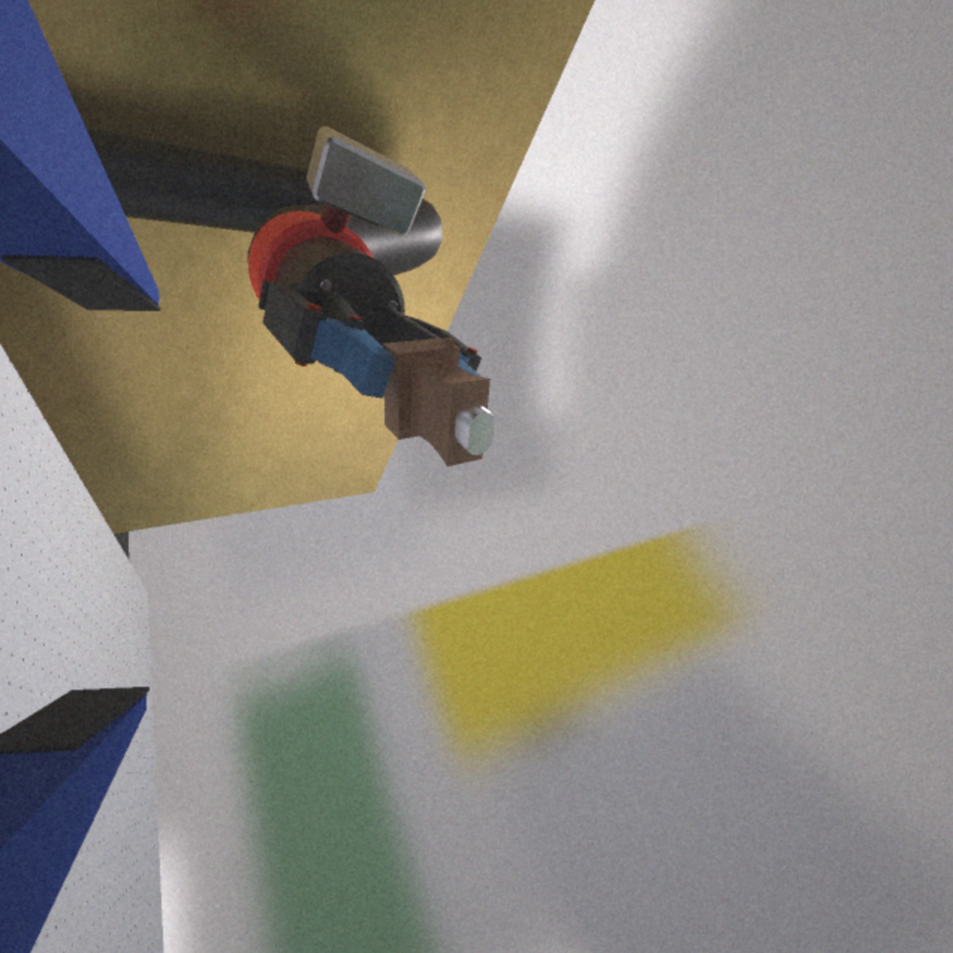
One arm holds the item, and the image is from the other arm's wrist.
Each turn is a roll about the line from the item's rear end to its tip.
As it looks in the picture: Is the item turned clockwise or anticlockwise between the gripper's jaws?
Anticlockwise

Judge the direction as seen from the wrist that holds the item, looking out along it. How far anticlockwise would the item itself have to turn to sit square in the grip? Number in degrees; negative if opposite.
18

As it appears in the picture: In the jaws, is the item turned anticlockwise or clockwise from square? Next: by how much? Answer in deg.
Anticlockwise, 18°
